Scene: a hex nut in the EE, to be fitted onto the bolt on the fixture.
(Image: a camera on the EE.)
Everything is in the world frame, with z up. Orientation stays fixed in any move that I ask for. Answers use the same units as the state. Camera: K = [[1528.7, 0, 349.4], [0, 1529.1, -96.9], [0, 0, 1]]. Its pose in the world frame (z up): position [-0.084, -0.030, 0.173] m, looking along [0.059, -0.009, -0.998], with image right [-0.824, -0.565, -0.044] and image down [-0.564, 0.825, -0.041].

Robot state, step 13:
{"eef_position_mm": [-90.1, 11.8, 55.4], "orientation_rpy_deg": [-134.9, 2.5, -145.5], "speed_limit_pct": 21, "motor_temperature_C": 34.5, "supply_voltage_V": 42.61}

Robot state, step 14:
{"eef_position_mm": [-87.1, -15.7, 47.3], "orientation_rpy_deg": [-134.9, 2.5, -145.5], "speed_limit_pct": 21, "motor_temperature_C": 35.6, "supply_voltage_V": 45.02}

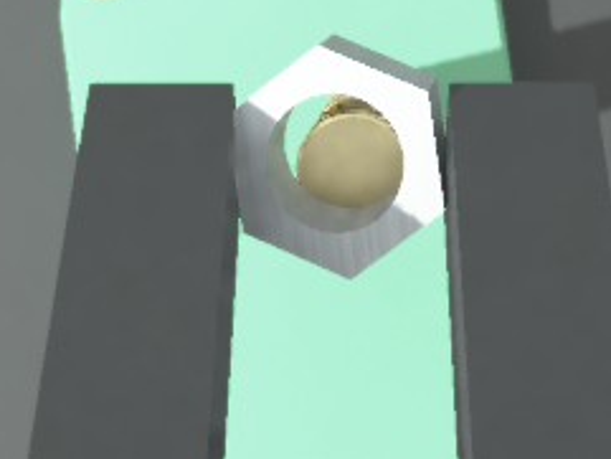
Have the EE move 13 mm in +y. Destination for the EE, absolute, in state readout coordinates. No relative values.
[-87.1, -2.7, 47.3]
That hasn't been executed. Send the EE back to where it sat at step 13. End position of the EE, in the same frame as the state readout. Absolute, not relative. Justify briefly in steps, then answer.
Now at [-87.1, -15.7, 47.3]
Move by [-3.0, 27.5, 8.1]
x: -87.1 - 3.0 = -90.1
y: -15.7 + 27.5 = 11.8
z: 47.3 + 8.1 = 55.4
Answer: [-90.1, 11.8, 55.4]
